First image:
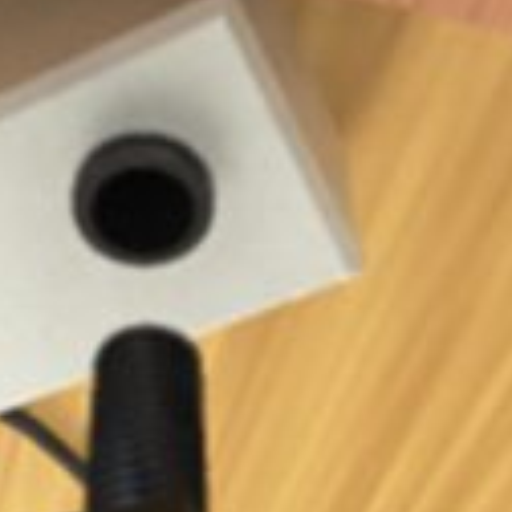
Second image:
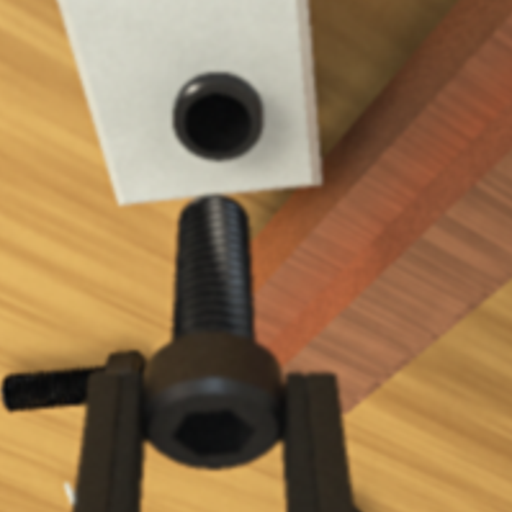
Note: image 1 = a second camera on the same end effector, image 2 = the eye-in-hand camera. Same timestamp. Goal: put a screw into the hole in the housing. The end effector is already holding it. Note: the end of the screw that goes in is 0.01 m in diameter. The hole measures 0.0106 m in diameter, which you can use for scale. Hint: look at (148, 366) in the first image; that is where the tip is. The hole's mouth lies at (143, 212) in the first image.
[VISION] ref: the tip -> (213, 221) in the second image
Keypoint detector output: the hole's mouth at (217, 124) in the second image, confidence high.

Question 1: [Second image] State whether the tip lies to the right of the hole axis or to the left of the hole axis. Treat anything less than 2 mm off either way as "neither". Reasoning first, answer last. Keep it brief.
Tip at (213, 221), hole at (217, 124)
Gap along the axis ≈ 23.1 mm
Pushed straight in, it lands at (220, 127)
Its miss has a component of 3.2 px right
Scale that way ≈ 6.51 px/mm
Offset = 3.2 / 6.51 = 0.5 mm
Answer: neither

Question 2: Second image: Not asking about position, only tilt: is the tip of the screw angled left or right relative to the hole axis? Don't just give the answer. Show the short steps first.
Tip at (213, 221)
30 mm back along its center line: (213, 393)
If it were straight, that would be at (200, 393)
The difference has a component of 12.8 px right
At about 9.13 px/mm, that's 12.8 / 9.13 = 1.4 mm
Its tail end leans asin(1.4 / 30) = 3° that way, so its tip points left
Answer: Left

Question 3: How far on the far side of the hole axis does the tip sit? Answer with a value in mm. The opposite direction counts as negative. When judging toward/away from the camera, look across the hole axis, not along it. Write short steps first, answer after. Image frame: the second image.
The second image: tip at (213, 221), hole at (217, 124)
The first image: tip at (148, 366), hole at (143, 212)
Let g be the gap along the axis, d the offset away from the second image's camera, and s the offset to the right in the second image
s ≈ 0.5 mm
In the second image it looks 12.7 mm out along the axis: 0.53 g + 0.85 d = 12.7
In the first image it looks 12.9 mm out along the axis: 0.58 g - 0.21 d - 0.79 s = 12.9
Solving: g = 23.1 mm, d = 0.5 mm
Answer: 0.5
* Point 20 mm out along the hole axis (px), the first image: (143, 347)
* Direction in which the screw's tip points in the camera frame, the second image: [0.00, -0.73, 0.68]
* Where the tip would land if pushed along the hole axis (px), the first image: (147, 206)
